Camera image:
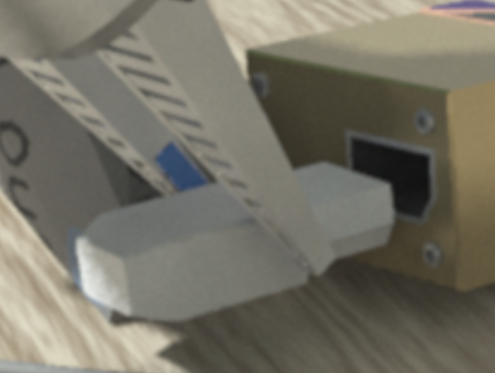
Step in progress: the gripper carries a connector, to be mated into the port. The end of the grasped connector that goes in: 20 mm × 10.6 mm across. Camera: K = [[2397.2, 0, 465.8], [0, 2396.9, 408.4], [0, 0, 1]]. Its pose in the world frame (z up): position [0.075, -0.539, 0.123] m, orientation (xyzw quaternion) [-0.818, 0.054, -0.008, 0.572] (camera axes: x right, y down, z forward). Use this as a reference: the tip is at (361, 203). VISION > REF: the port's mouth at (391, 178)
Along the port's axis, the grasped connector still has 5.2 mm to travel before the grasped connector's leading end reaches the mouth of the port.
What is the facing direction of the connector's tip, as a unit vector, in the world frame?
[0.87, 0.49, 0.05]
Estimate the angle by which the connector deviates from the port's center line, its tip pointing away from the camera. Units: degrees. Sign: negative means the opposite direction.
-7
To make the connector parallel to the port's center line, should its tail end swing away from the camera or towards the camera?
towards
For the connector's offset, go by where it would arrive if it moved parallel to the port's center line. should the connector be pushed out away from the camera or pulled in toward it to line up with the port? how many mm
pulled in toward the camera, 2.9 mm
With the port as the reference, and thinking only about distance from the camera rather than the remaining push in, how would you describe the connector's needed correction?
Closer to the camera
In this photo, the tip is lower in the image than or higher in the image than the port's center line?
lower
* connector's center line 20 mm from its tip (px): (256, 233)
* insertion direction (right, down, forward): [0.75, -0.26, 0.61]
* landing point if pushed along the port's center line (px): (385, 197)
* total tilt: 7°
